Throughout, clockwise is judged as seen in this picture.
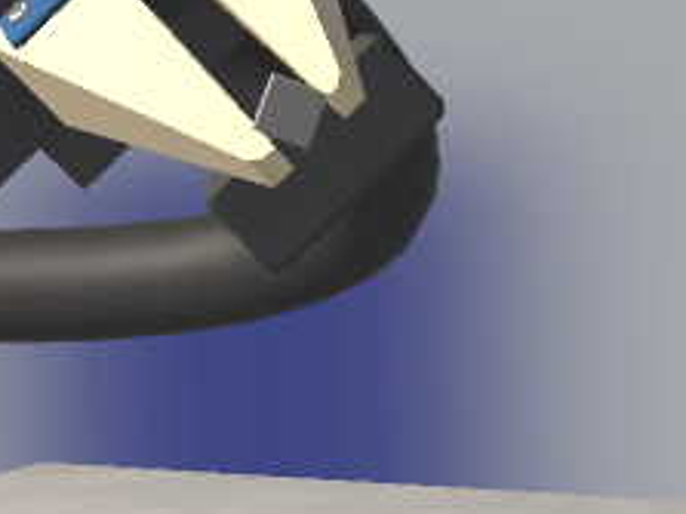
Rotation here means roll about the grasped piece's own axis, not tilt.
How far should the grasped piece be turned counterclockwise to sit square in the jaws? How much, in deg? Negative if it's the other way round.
-25.8
